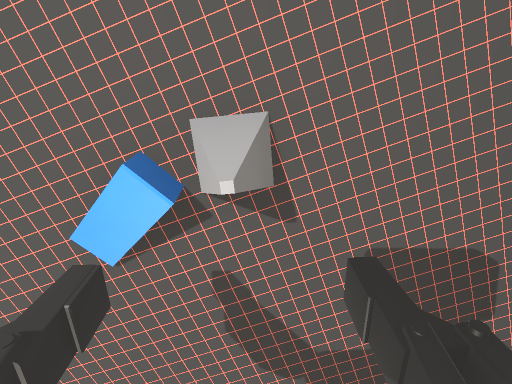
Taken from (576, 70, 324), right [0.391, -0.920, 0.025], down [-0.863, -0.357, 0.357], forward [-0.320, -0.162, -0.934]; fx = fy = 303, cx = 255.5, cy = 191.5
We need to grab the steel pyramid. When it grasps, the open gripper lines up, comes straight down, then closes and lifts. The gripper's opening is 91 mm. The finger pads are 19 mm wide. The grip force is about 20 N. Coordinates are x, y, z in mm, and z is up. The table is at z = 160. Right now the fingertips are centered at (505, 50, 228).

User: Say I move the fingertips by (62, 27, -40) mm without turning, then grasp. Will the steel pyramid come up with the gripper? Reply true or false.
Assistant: false

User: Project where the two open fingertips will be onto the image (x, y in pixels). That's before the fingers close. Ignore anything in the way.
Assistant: (117, 92) and (332, 88)
